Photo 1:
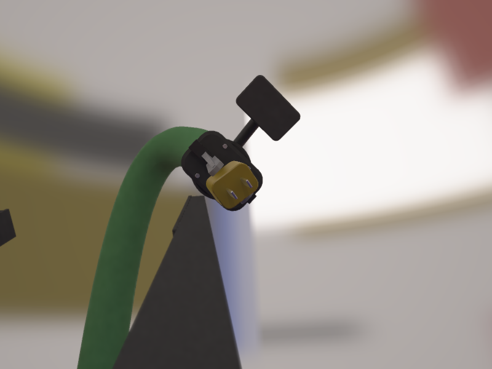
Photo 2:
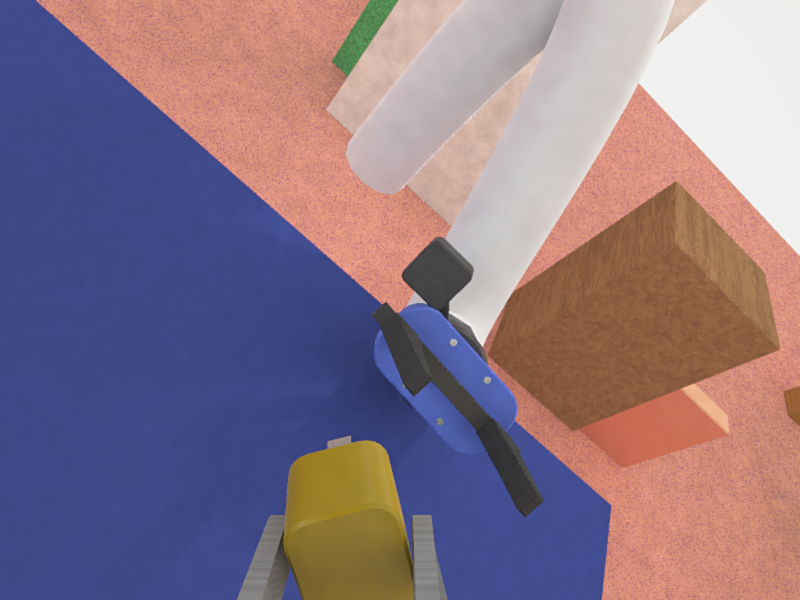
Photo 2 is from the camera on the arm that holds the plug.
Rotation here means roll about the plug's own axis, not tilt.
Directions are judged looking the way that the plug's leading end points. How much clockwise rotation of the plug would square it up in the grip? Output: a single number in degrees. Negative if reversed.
11

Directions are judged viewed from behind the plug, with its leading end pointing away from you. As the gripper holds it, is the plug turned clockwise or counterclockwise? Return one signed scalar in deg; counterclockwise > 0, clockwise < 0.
11

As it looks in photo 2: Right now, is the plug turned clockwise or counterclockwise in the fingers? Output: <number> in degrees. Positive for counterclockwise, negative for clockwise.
11

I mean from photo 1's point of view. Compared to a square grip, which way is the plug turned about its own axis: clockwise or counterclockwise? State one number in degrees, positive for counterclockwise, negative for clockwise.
-11
